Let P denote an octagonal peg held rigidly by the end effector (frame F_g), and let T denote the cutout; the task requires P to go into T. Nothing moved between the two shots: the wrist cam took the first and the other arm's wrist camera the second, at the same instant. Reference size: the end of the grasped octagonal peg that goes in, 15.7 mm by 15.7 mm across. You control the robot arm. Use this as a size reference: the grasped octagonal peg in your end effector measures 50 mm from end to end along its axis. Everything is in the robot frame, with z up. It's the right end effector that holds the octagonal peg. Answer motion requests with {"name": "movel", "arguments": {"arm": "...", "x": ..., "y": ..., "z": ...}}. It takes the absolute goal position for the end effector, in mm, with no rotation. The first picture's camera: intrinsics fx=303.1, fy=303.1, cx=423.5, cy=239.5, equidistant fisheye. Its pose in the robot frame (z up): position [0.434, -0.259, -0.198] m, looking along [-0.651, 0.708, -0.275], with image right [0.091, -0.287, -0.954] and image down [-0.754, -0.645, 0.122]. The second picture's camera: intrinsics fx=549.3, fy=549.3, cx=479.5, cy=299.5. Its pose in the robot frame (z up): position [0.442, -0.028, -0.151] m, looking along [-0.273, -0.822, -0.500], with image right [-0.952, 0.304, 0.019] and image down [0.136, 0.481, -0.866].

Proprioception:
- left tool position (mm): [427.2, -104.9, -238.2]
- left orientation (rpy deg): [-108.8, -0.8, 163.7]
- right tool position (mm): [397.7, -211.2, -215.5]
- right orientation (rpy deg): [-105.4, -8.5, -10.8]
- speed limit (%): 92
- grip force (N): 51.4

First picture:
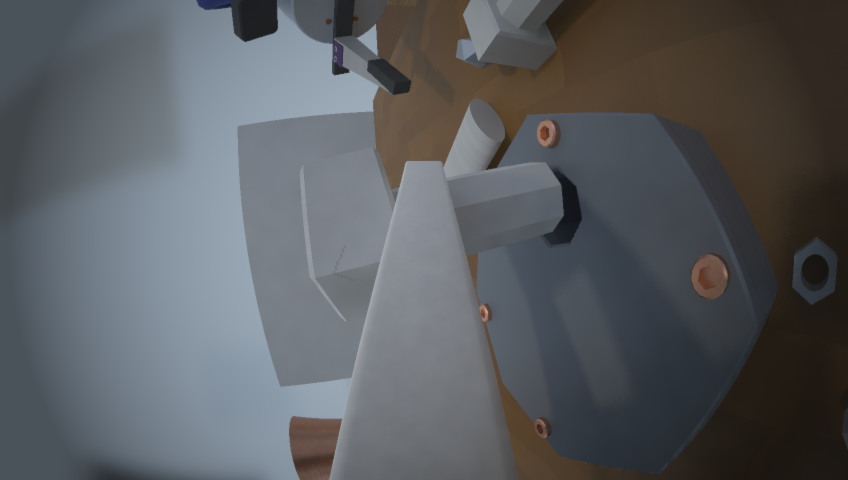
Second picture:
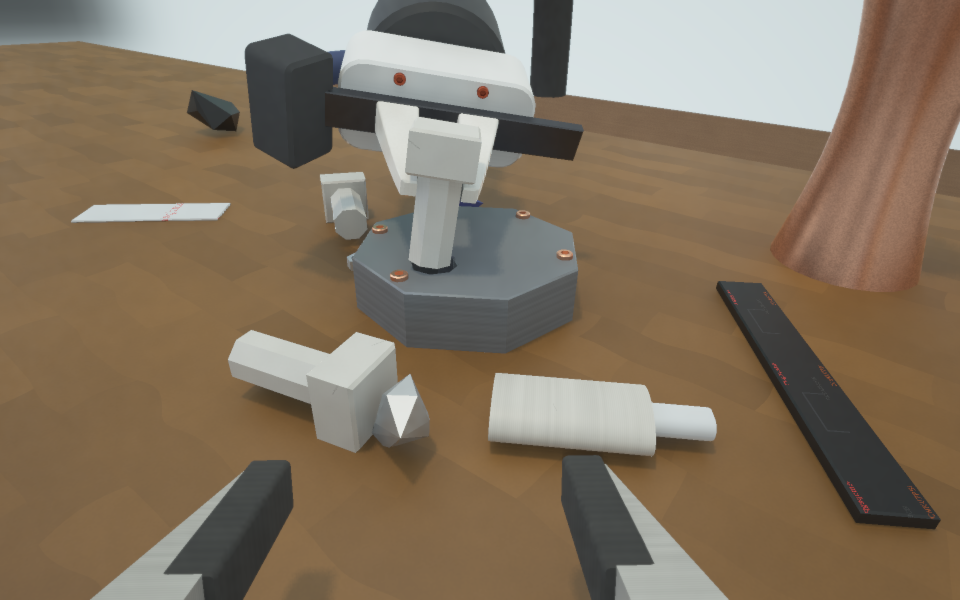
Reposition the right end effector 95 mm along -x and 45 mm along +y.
{"name": "movel", "arguments": {"arm": "right", "x": 302.7, "y": -166.2, "z": -215.5}}
